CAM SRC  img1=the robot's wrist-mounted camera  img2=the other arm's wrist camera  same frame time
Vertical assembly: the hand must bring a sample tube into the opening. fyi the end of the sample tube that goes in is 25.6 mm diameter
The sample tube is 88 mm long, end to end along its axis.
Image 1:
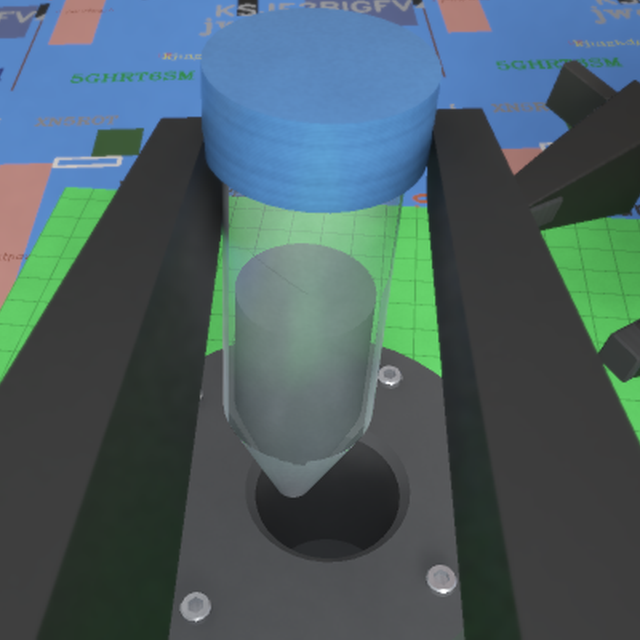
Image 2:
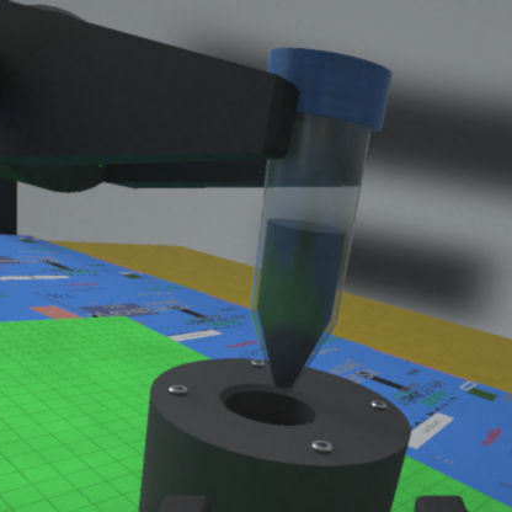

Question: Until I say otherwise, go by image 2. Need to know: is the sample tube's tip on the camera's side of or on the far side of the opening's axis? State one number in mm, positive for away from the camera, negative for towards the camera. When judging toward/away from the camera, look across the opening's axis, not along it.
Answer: +6.1

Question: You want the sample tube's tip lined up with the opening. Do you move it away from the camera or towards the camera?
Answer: towards

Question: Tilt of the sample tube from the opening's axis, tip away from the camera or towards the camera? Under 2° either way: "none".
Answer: away

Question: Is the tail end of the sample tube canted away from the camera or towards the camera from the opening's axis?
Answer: towards

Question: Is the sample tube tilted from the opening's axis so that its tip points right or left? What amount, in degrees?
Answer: 1.6° right

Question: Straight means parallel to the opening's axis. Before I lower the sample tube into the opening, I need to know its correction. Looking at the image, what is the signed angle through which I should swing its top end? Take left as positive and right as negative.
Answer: -1.6°
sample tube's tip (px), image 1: [292, 482]
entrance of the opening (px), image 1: [327, 486]
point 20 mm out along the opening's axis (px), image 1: [327, 417]
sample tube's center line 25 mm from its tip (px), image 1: [298, 392]
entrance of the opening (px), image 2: [272, 402]
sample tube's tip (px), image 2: [283, 387]
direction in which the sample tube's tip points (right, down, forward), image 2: [-0.16, 0.92, 0.35]
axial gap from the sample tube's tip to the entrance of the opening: 3.2 mm
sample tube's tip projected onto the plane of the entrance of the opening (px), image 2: [281, 396]
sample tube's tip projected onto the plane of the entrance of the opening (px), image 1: [293, 493]
